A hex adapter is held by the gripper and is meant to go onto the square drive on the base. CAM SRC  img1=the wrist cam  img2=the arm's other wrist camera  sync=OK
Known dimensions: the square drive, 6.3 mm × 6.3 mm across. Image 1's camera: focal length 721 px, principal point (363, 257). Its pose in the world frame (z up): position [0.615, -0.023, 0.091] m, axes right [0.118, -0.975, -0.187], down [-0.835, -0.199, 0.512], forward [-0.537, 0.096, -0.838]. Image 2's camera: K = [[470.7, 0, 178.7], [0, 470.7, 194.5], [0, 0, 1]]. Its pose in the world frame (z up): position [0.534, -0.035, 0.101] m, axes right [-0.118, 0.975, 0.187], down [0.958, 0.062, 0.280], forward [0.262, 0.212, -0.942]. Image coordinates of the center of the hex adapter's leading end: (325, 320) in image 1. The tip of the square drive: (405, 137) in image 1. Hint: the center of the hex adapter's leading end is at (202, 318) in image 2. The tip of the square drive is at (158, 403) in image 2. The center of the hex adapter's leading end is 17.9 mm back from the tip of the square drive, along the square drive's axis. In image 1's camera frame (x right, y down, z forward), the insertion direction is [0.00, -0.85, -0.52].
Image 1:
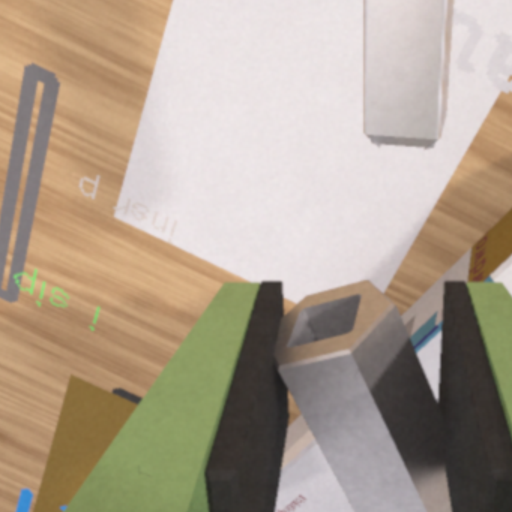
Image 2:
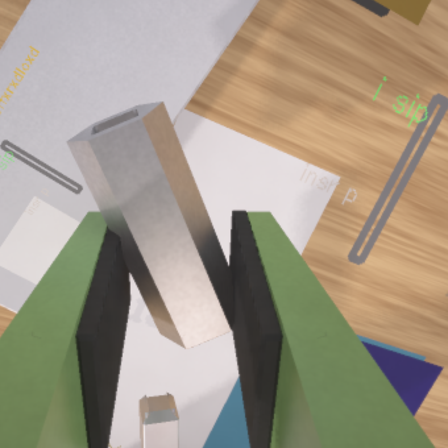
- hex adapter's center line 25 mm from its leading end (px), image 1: (412, 499)
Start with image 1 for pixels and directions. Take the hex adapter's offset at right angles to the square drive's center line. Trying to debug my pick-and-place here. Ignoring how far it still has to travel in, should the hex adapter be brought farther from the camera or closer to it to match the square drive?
Farther
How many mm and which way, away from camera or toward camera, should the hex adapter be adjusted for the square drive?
1.9 mm away from the camera.
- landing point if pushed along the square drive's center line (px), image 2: (200, 410)
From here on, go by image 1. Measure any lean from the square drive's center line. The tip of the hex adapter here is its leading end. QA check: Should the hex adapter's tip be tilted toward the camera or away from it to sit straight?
The tip should be tilted 5° toward the camera.
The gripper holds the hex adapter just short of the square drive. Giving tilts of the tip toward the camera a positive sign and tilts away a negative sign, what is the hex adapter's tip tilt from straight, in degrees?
-5°
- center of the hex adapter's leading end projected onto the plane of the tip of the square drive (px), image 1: (319, 146)
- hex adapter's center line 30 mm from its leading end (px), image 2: (127, 149)
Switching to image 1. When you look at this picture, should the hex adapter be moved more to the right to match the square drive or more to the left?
right
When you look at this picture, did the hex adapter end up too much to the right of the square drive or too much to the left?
left
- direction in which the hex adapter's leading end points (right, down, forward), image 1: [-0.36, -0.83, -0.42]
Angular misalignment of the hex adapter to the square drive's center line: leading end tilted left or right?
left
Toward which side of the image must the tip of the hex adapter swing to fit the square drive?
Right
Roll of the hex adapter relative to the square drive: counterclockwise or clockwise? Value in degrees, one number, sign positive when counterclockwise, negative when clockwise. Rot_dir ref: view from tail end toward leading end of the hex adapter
-4
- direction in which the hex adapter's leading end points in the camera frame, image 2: [0.36, 0.87, 0.34]
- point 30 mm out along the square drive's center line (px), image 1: (397, 400)
